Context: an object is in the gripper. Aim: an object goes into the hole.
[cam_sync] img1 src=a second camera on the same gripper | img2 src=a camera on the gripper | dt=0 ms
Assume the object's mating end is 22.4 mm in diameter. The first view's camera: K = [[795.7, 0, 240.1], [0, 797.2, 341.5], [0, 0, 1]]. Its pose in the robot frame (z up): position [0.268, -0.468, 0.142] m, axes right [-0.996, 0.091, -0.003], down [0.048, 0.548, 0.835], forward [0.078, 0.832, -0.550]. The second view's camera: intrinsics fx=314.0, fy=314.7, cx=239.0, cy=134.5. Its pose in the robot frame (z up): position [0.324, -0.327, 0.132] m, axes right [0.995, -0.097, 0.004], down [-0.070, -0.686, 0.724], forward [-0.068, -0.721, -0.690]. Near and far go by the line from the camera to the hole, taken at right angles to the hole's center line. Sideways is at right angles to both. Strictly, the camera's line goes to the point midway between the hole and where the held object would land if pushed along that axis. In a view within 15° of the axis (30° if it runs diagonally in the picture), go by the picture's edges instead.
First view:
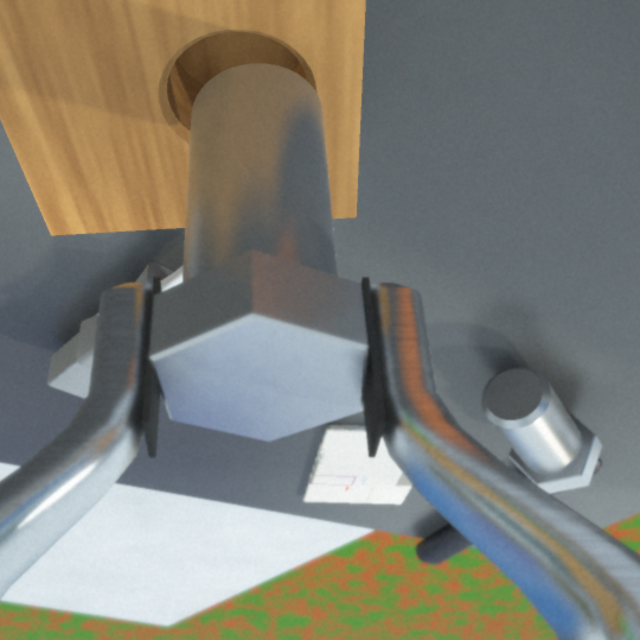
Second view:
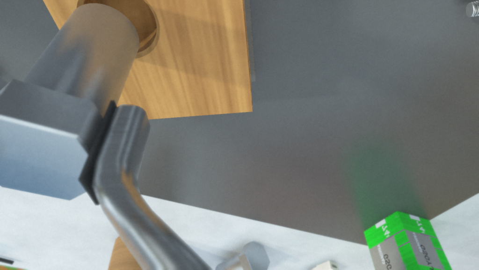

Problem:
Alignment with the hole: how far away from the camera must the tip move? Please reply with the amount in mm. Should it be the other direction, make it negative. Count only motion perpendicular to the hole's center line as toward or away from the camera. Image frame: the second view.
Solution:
-2.8
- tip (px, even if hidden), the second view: (106, 32)
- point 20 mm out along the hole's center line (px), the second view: (102, 56)
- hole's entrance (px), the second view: (119, 24)
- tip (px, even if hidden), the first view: (256, 112)
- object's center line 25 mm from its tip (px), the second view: (81, 78)
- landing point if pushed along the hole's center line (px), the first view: (256, 95)
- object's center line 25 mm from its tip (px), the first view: (258, 218)

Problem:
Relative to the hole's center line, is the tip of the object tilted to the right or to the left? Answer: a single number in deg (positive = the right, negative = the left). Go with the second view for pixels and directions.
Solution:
-1
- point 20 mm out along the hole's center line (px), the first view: (236, 181)
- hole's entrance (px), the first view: (237, 98)

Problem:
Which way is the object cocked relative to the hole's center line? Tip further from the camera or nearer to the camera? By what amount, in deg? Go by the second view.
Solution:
nearer, 1°

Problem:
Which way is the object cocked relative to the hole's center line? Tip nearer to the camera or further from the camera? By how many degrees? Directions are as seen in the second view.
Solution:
nearer, 1°
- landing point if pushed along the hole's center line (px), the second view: (110, 26)
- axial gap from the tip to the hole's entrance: 4.4 mm
